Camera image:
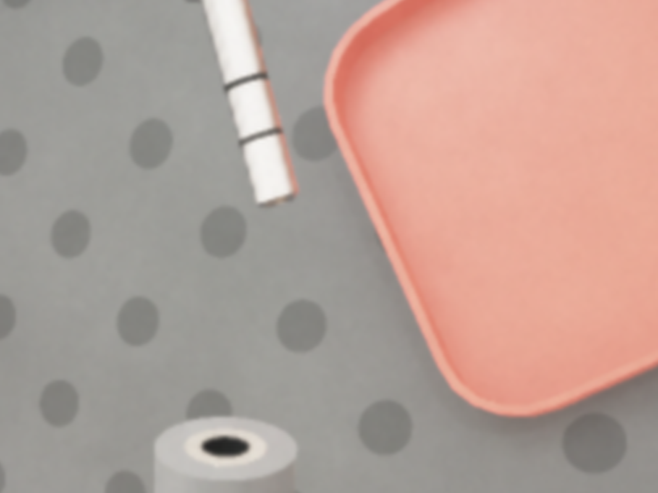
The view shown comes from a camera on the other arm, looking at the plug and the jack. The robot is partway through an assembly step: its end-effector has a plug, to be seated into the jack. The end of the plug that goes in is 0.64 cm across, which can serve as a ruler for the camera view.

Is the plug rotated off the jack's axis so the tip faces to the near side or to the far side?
Near side
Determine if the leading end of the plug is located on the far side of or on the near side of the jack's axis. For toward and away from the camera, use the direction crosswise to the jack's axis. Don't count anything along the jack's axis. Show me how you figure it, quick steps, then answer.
Tip at x=278, y=204, jack at x=225, y=446
Gap along the axis ≈ 27.0 mm
Pushed straight in, it lands at x=271, y=380
Its miss has a component of 67.2 px to the far side
Scale that way ≈ 2.84 px/mm
Offset = 67.2 / 2.84 = 23.7 mm
Answer: Far side
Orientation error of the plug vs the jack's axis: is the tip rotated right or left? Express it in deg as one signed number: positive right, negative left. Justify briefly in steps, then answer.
Tip at x=278, y=204
20 mm back along its center line: x=240, y=61
If it were straight, that would be at x=284, y=53
The difference has a component of 44.1 px left
At about 7.36 px/mm, that's 44.1 / 7.36 = 6.0 mm
Its tail end leans asin(6.0 / 20) = 17° that way, so its tip points right
Answer: 17
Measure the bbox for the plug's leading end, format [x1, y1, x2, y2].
[263, 200, 293, 209]
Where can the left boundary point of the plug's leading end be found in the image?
x=263, y=209
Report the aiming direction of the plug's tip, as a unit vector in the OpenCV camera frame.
[0.28, 0.94, 0.19]
